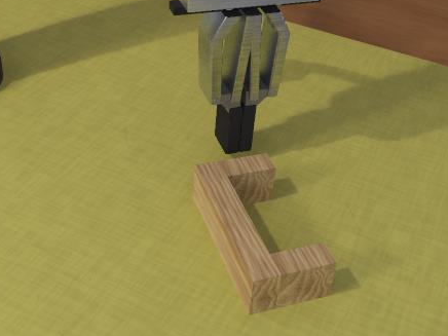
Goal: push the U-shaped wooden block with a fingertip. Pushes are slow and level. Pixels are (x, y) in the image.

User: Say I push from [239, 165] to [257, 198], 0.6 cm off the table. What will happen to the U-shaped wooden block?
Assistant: It slides, and turns clockwise by about 5° (seen from above).
